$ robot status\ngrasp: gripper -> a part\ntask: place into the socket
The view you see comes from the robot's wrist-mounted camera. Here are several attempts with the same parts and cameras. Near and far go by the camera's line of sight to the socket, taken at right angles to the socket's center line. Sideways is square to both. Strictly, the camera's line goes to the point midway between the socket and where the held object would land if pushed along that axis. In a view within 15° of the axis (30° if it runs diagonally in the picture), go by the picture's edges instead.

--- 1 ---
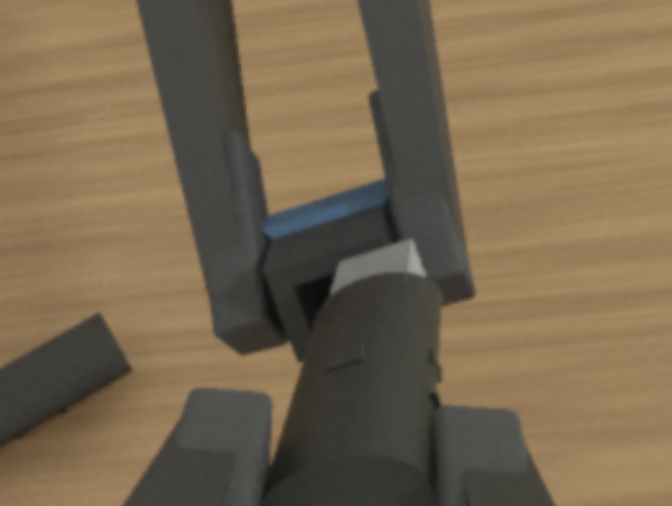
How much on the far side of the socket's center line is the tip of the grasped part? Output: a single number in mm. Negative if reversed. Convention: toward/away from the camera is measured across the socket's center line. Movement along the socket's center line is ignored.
-4.8

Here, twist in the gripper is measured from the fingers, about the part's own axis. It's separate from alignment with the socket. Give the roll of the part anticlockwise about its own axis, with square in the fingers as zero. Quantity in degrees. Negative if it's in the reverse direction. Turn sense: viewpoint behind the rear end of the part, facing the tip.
24

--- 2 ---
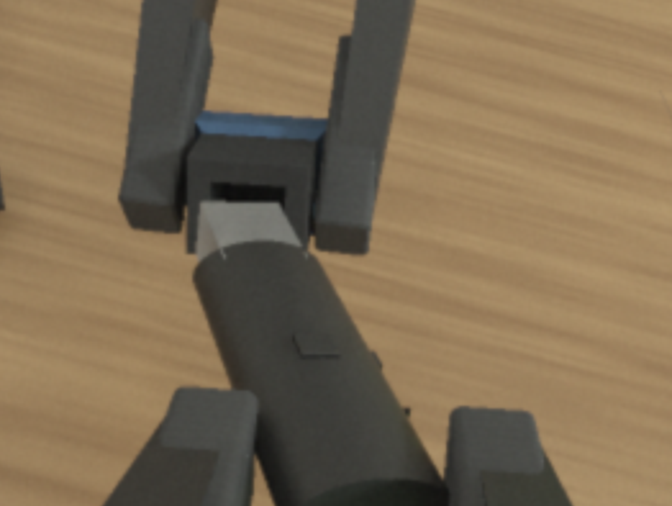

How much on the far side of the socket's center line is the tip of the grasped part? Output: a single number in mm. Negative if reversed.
-1.4

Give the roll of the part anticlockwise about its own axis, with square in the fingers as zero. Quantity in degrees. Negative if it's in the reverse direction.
-5

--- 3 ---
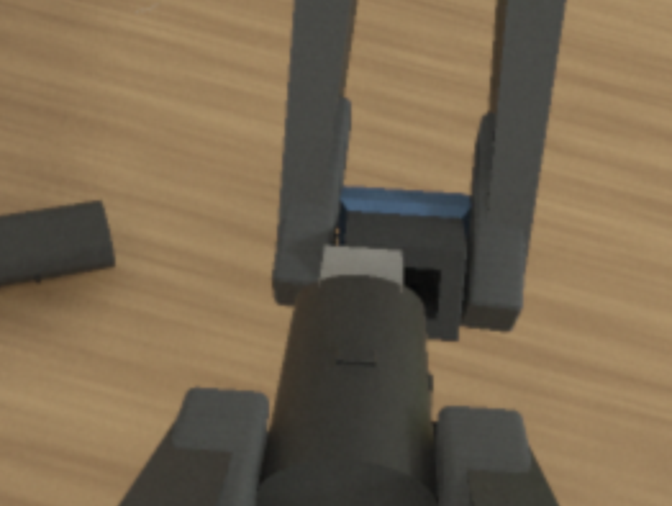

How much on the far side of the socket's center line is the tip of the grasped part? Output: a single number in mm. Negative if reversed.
-6.3

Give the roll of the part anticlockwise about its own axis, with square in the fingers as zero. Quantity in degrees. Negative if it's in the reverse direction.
0

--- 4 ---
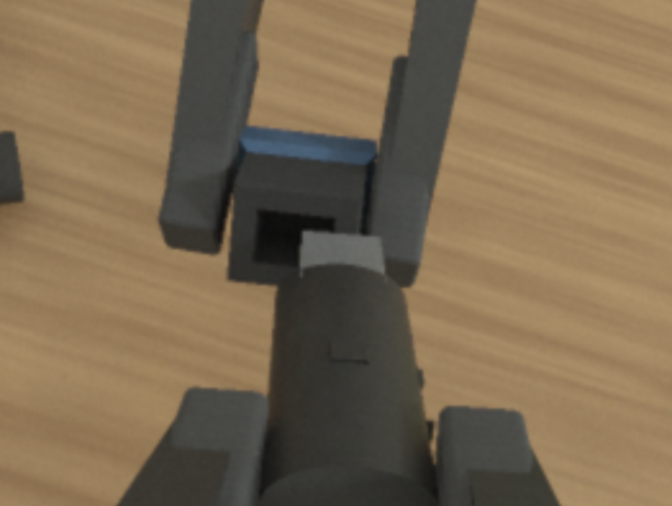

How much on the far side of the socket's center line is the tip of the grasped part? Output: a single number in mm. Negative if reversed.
1.3

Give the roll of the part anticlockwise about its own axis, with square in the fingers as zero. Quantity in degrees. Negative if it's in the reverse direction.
-2

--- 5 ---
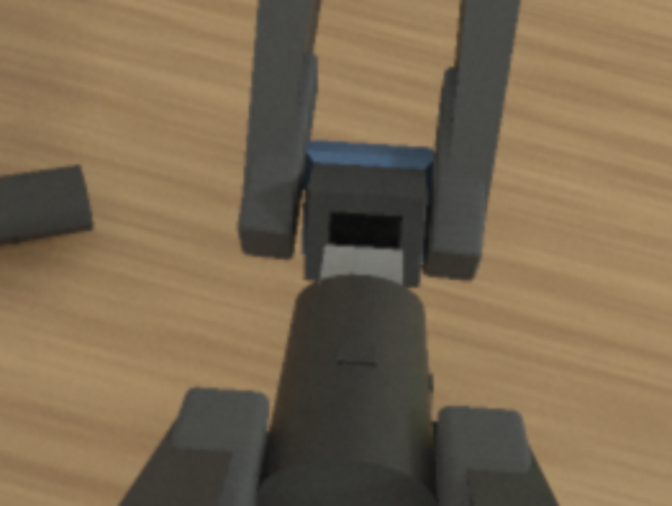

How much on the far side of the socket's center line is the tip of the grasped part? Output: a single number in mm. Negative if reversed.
0.0

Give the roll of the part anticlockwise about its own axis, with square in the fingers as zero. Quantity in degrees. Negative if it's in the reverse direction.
0

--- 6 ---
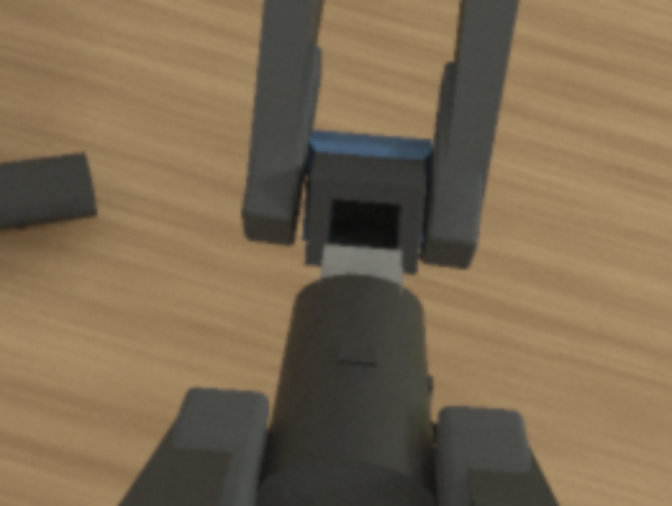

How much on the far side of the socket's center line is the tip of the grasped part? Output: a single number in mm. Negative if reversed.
0.0

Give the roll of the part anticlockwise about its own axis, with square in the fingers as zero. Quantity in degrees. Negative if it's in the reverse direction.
-1

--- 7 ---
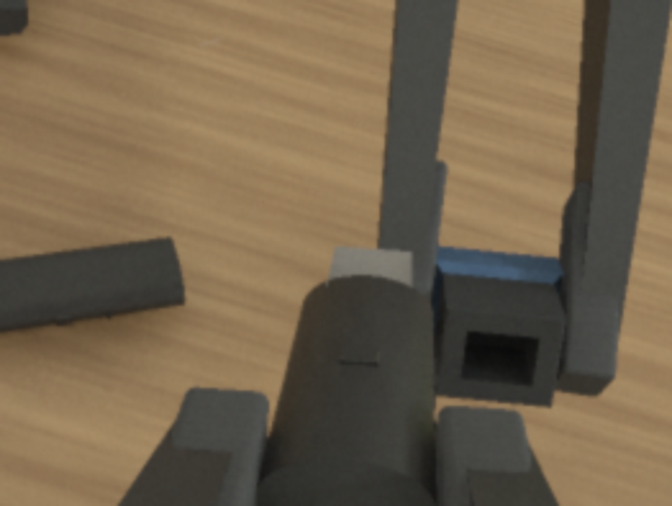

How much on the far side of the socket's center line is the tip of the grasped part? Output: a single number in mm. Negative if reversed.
-19.9

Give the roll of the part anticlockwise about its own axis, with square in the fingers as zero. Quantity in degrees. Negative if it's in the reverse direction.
0

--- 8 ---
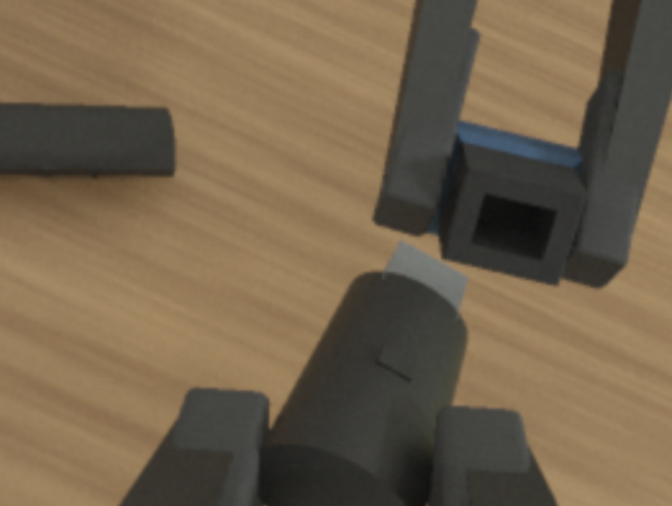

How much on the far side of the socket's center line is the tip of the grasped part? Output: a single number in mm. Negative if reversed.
1.3

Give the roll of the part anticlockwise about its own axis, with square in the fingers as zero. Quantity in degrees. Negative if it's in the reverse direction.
-24
